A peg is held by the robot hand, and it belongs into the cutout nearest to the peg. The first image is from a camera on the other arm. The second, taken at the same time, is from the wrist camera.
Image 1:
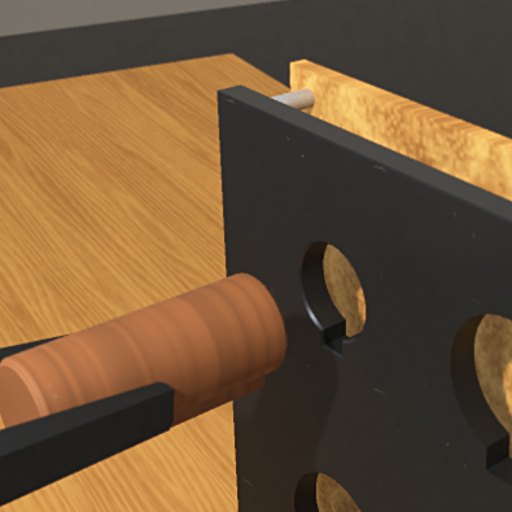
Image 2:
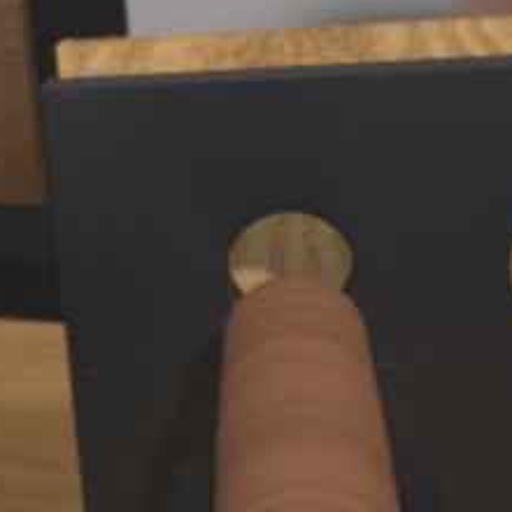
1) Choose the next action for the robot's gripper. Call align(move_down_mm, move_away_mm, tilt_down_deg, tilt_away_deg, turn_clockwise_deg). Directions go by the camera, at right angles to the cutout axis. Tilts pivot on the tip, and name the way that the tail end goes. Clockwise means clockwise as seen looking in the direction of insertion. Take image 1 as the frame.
align(0.1, 0.1, 0, 0, 0)
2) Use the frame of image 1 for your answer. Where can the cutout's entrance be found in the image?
x=330, y=292
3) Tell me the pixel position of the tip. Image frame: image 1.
x=259, y=320
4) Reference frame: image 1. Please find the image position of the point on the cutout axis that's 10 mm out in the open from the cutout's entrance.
x=295, y=306
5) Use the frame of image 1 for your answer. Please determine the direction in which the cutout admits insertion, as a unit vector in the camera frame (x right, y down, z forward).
[0.69, -0.25, 0.67]
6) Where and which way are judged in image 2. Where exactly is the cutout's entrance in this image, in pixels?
x=291, y=274
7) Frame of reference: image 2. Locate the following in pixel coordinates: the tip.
x=294, y=336
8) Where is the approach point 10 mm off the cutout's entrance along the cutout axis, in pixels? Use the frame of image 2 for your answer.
x=292, y=304
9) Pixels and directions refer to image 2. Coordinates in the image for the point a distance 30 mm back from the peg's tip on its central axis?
x=303, y=471
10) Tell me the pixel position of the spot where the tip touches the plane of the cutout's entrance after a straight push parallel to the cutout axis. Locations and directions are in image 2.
x=291, y=274
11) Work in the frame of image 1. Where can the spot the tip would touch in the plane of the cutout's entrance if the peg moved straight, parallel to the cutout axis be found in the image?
x=330, y=292
